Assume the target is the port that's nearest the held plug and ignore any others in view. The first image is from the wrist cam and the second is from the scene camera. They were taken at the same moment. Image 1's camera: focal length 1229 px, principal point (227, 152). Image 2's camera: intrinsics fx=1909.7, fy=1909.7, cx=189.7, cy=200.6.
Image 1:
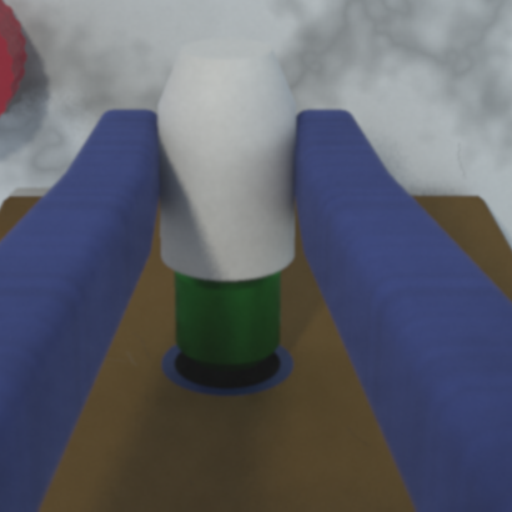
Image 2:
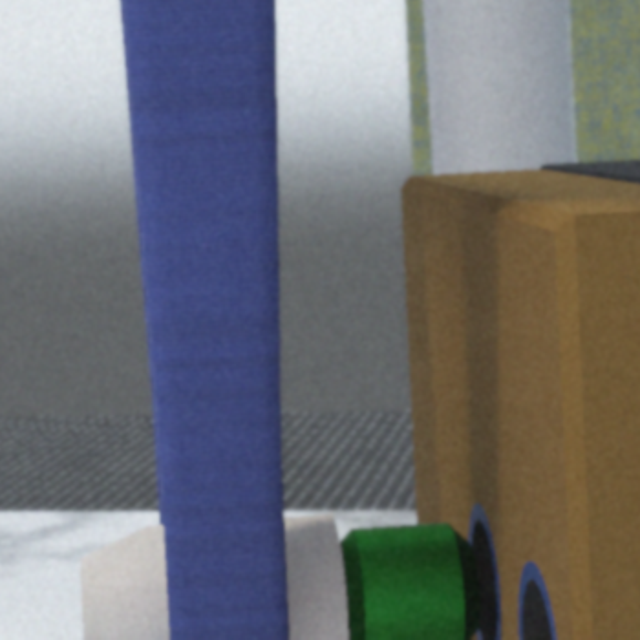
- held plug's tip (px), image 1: (228, 353)
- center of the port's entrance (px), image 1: (227, 362)
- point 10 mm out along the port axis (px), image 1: (227, 292)
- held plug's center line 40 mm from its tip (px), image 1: (226, 50)
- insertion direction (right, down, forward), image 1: [0.00, 0.95, 0.31]
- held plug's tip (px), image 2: (471, 586)
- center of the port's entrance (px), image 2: (484, 586)
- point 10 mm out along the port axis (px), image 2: (388, 592)
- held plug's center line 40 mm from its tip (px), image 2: (85, 611)
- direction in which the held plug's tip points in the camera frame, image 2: [1.00, -0.06, 0.04]
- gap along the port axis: 0.0014 m
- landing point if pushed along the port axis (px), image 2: (484, 585)
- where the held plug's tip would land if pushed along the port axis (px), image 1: (228, 362)

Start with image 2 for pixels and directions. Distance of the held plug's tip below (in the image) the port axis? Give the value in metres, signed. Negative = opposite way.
0.0000
